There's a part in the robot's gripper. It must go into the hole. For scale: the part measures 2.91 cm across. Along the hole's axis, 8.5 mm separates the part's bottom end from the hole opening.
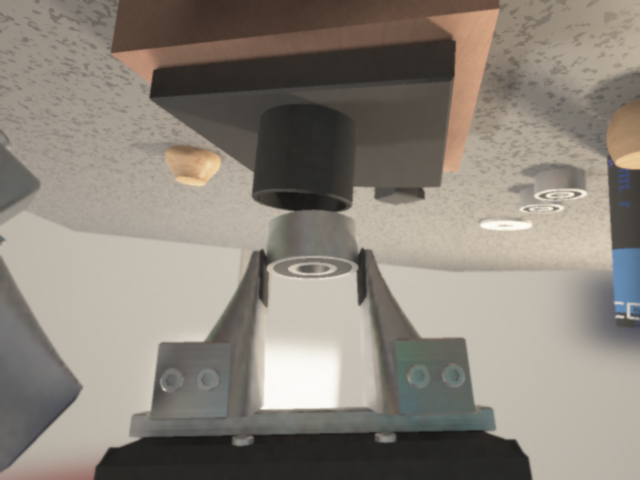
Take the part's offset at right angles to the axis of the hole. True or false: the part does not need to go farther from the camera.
False
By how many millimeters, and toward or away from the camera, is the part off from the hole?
2 mm toward the camera.
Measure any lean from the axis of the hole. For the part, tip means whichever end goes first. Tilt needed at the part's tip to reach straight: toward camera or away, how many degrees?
Toward, 13°
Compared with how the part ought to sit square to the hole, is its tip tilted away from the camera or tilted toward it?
Away from the camera
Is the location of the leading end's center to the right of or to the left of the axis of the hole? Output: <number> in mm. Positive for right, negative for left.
4
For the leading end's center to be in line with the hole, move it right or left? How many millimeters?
Left, 4 mm
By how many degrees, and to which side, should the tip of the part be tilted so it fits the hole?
5° to the right
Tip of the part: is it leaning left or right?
Left.
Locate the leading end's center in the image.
(312, 228)
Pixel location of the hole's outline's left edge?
(257, 199)
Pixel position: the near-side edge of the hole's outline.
(302, 192)
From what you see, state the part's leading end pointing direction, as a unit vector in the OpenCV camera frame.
[-0.02, -0.94, 0.33]
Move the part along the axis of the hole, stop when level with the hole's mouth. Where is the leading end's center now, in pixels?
(314, 202)
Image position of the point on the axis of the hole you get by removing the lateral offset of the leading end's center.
(299, 228)
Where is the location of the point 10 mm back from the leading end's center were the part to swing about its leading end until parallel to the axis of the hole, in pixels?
(309, 258)
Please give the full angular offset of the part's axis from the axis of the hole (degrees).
13 degrees
